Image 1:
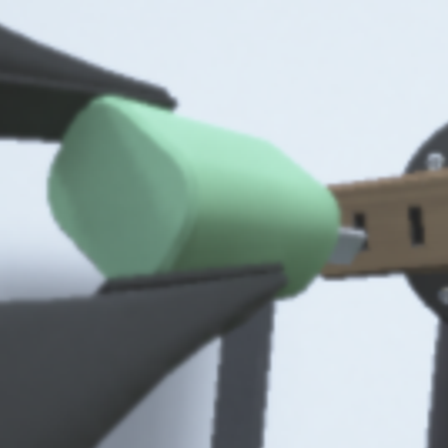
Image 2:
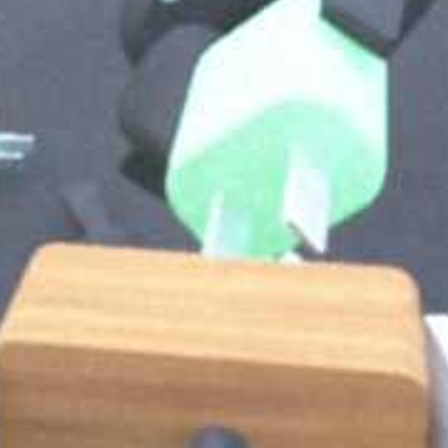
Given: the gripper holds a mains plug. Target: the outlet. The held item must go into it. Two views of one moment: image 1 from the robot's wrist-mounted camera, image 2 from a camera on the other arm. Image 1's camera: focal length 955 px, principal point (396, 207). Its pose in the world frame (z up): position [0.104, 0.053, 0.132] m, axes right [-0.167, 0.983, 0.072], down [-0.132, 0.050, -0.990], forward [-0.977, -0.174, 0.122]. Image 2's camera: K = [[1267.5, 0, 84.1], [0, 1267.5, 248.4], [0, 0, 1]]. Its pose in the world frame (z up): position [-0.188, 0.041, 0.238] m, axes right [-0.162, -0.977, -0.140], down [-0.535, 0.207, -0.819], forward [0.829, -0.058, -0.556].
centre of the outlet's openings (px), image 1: (387, 228)
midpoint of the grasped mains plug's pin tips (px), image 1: (333, 228)
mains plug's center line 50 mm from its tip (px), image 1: (130, 194)
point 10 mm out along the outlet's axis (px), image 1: (362, 230)
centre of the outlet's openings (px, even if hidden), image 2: (234, 334)
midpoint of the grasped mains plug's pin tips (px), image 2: (260, 261)
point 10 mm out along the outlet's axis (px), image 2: (240, 291)
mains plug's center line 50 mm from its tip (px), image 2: (287, 79)
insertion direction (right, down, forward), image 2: [-0.17, 0.45, -0.88]
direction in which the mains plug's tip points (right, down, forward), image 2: [-0.20, 0.55, -0.81]
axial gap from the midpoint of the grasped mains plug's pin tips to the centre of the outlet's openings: 17 mm
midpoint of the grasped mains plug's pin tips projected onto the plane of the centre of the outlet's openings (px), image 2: (252, 330)
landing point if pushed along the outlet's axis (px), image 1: (378, 226)
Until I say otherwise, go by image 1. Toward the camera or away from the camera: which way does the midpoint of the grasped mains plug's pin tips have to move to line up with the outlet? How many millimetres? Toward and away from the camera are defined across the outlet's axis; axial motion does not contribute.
toward, 2 mm
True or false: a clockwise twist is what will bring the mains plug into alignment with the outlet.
False
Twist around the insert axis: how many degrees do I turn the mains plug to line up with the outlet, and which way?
40°, counterclockwise
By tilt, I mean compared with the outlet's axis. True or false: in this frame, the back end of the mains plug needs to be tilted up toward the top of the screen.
False
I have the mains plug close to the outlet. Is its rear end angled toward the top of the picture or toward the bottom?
Top
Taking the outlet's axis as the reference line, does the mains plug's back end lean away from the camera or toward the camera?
away
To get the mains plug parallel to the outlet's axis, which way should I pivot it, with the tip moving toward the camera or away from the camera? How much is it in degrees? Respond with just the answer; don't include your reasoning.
away, 2°
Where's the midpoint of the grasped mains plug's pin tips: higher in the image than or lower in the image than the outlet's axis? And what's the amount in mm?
higher, 1 mm
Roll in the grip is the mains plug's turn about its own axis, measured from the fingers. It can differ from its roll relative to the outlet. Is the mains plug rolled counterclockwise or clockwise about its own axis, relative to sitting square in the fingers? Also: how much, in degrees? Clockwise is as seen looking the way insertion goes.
counterclockwise, 18°
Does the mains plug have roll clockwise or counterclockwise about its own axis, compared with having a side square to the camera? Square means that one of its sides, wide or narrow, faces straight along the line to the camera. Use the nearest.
clockwise
